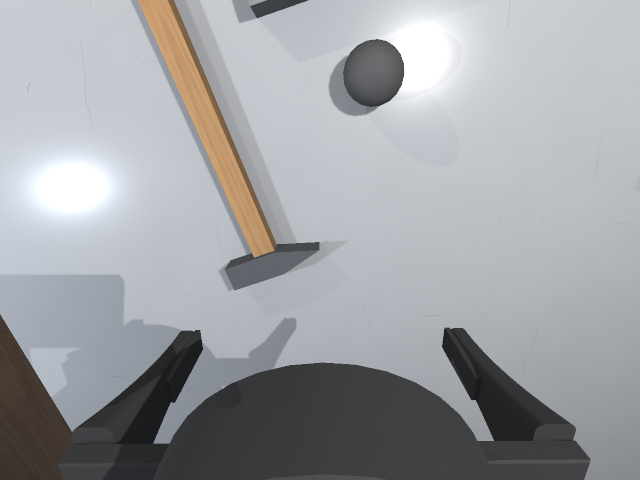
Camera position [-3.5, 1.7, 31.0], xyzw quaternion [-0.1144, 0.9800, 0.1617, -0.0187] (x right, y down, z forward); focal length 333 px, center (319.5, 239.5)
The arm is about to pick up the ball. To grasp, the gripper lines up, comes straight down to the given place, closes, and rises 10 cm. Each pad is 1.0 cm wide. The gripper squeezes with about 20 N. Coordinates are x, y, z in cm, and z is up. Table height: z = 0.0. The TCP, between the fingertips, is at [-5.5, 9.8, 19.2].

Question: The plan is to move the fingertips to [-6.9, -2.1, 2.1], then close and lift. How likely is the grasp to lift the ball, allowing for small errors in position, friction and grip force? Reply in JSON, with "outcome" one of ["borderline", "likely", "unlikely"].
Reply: {"outcome": "likely"}

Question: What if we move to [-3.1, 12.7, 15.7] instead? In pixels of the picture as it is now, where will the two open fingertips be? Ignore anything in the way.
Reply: [172, 337] and [358, 336]

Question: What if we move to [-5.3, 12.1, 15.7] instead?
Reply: [214, 335] and [401, 333]

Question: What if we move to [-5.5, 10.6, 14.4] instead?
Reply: [228, 300] and [408, 298]

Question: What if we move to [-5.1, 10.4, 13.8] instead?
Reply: [226, 290] and [400, 288]
